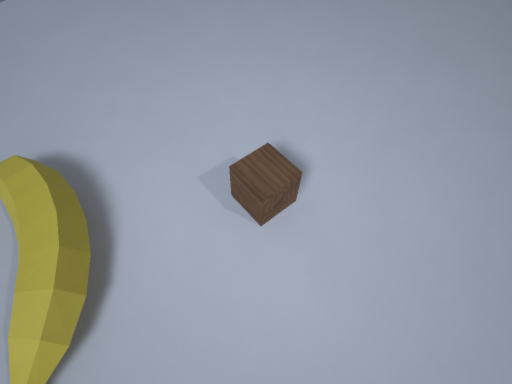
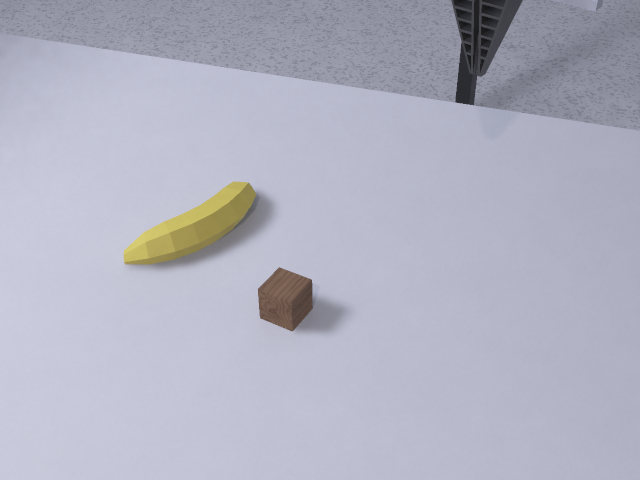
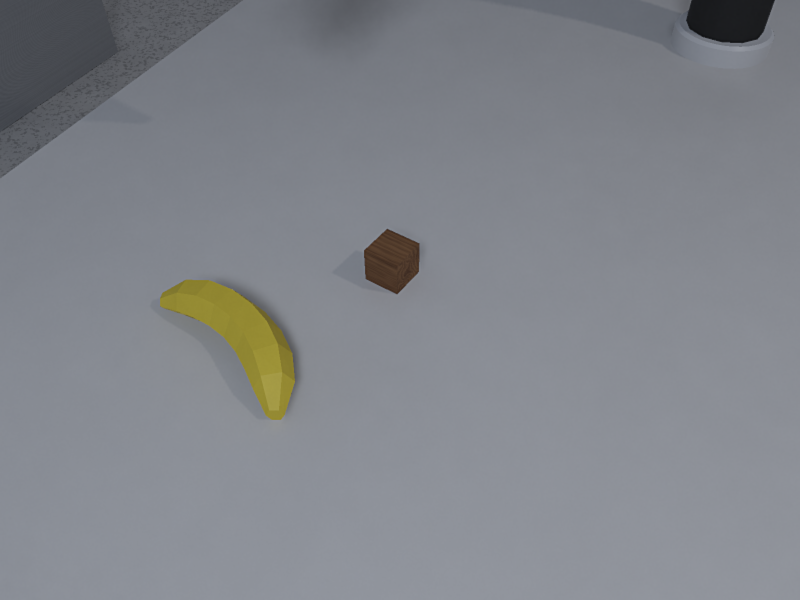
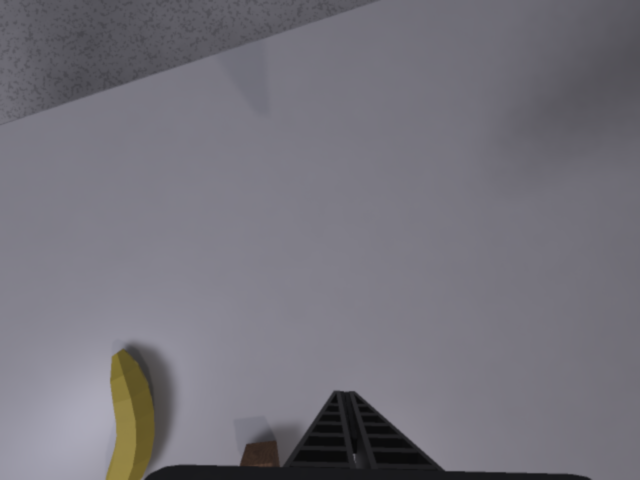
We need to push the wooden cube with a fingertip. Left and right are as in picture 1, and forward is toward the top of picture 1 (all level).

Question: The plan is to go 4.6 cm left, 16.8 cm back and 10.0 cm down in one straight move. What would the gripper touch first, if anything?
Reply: Nothing
